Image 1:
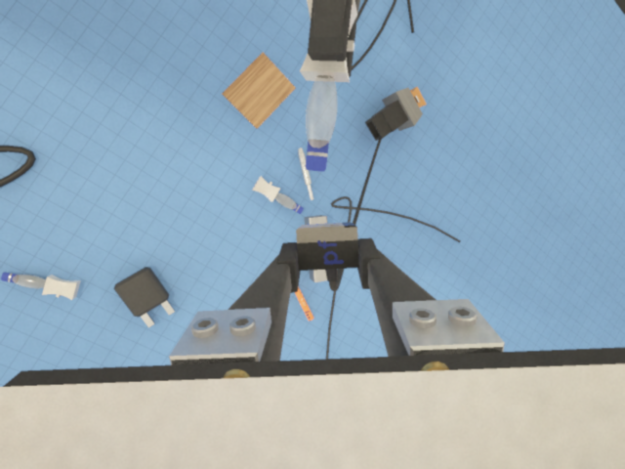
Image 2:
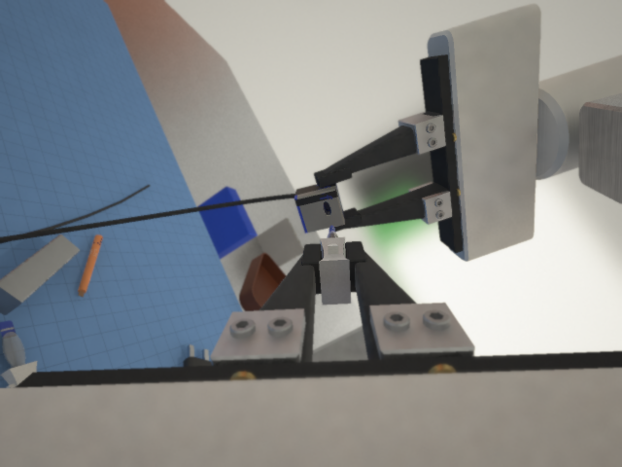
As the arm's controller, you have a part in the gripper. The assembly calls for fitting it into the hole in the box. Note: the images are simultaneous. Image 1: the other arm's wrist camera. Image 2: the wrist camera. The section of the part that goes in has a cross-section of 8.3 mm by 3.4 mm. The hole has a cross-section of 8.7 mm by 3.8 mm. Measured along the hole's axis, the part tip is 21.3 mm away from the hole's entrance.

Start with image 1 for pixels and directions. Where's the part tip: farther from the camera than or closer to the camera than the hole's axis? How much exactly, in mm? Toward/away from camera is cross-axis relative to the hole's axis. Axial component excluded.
1.7 mm closer

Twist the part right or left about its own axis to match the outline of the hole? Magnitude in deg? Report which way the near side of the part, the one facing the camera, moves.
10.5° right

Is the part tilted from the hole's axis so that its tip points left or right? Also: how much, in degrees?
9.5° left

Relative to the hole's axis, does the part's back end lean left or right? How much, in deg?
9.5° right

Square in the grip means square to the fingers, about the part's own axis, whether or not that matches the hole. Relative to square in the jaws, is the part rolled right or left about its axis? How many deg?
0.0°

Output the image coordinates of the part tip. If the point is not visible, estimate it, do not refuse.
(315, 170)

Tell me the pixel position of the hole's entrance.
(329, 225)

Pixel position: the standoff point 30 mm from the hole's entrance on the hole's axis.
(324, 147)

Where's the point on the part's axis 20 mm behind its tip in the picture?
(321, 116)

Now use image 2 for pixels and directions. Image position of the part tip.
(332, 232)

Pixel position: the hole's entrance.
(327, 208)

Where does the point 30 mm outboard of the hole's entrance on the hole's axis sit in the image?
(327, 233)

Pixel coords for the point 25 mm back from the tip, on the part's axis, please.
(333, 249)

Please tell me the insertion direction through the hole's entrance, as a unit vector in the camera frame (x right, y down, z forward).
[0.04, -0.47, 0.88]

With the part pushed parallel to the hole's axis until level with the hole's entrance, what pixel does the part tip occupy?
(331, 214)

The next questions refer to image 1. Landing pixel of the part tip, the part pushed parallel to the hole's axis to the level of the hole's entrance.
(318, 226)

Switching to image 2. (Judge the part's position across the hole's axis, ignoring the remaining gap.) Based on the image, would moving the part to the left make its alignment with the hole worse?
No

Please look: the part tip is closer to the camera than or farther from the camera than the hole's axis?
farther
